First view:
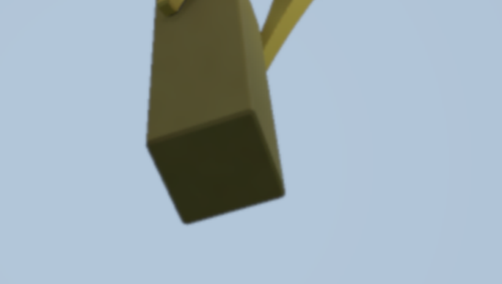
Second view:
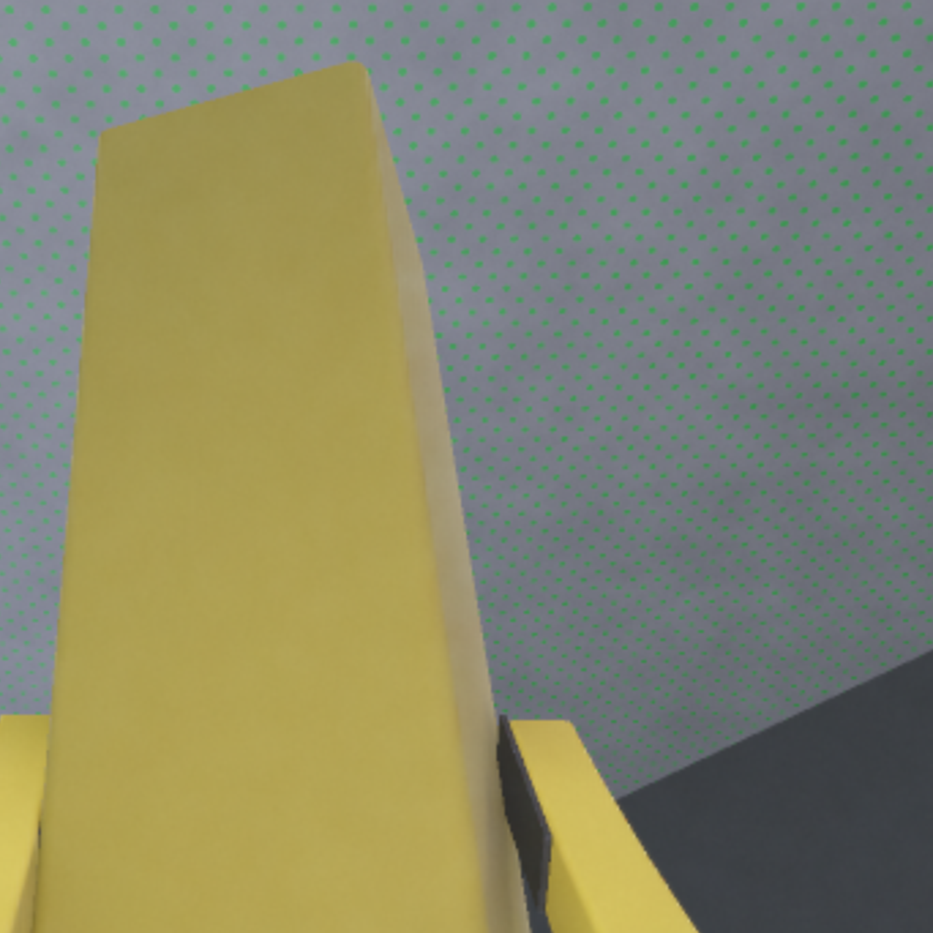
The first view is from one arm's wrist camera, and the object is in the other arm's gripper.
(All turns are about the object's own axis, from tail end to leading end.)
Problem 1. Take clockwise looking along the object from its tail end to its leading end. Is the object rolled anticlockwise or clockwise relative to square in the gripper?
anticlockwise
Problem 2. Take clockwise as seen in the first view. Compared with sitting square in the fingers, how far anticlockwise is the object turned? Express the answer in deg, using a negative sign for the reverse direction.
-18.5
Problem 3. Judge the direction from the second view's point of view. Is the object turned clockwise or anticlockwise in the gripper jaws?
anticlockwise
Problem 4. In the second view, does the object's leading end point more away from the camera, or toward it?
away
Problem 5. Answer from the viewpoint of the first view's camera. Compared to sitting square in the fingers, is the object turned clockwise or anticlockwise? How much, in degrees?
clockwise, 18.5°
